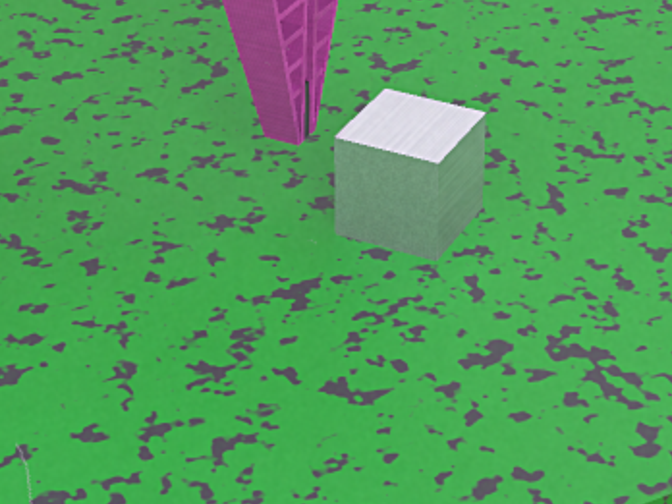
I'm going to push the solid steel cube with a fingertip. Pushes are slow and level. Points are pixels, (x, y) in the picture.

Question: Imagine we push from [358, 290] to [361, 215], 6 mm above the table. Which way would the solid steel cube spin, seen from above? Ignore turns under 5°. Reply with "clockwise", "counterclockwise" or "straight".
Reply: clockwise
